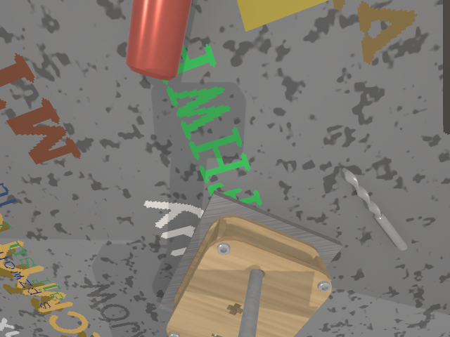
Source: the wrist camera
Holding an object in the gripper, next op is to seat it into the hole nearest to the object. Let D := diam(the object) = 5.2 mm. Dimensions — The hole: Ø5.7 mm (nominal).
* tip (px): [256, 273]
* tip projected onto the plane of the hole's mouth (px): [256, 267]
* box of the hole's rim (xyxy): [251, 270, 264, 280]
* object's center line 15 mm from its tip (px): [251, 308]
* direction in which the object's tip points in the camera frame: [0.22, -0.38, 0.90]
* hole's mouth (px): [257, 275]
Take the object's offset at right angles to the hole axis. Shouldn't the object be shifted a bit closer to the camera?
No
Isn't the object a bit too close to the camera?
Yes
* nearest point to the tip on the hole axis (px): [258, 280]
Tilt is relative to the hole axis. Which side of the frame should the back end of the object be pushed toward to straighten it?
Right
